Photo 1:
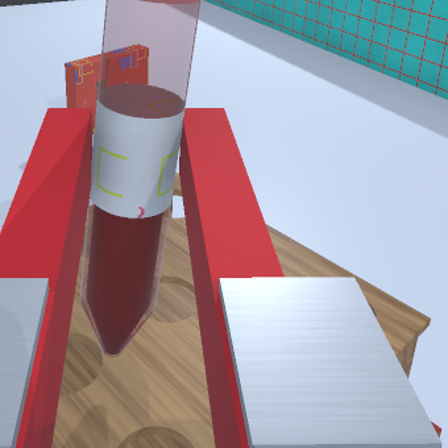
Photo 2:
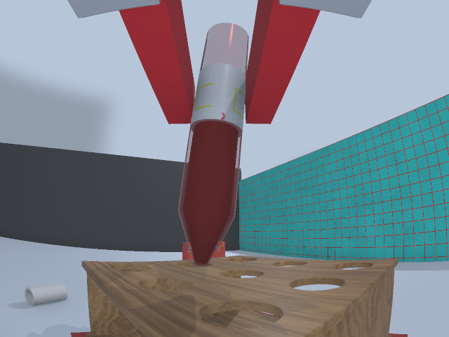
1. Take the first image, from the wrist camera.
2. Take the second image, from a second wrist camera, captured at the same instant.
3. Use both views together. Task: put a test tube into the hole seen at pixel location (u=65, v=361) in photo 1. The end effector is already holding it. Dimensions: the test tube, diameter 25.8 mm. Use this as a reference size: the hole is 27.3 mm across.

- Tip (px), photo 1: (112, 350)
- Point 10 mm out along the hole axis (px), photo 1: (64, 340)
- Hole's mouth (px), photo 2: (165, 284)
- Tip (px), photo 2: (200, 264)
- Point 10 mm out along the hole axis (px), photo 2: (165, 264)
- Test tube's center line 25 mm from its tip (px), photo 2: (206, 209)
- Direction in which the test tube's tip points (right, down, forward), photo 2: [-0.10, 0.96, -0.25]
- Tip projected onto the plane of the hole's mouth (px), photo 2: (200, 288)
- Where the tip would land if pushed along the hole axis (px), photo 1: (112, 374)
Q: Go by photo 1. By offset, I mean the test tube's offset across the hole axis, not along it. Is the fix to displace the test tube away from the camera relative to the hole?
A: Yes
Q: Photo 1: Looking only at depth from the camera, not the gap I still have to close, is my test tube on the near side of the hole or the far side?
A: It's on the near side.
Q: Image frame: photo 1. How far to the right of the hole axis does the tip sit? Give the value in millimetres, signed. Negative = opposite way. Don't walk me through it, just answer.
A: 16.7
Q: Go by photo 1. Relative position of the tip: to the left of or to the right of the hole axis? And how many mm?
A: 16.7 mm right
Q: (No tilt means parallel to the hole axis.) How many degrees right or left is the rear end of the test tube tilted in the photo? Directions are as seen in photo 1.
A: 6° right.
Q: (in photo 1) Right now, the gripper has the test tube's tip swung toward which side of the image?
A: Left
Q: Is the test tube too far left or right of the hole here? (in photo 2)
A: right
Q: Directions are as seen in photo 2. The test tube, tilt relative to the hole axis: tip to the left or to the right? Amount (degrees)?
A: 6° left
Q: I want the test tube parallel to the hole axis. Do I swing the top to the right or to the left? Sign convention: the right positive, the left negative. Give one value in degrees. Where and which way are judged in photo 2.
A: -6
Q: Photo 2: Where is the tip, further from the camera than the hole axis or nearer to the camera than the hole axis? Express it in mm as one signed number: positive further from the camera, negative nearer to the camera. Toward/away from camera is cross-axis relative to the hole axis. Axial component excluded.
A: -8.0
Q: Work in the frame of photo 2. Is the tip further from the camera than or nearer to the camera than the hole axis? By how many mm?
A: 8.0 mm nearer
